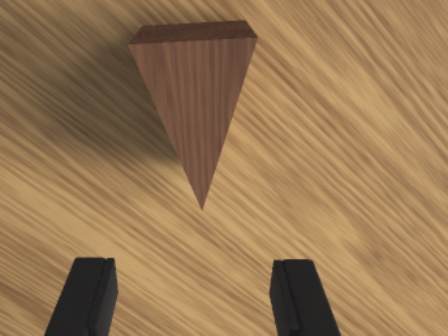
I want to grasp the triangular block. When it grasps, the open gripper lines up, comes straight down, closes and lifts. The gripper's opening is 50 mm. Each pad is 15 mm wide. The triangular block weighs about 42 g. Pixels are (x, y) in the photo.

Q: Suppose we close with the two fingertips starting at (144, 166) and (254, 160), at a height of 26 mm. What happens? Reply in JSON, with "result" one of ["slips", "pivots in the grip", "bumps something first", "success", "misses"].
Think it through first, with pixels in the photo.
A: Way in: clear.
The fingers overlap it by 17 mm from their tips.
Width at the pads: 13 mm
Once gripped, the pads press on it about 20° from head-on.
Weight: about 42 g
Center of mass: (196, 89), 32 mm horizontally from the middle of where it's gripped
The pads can hold that.
Answer: {"result": "success"}
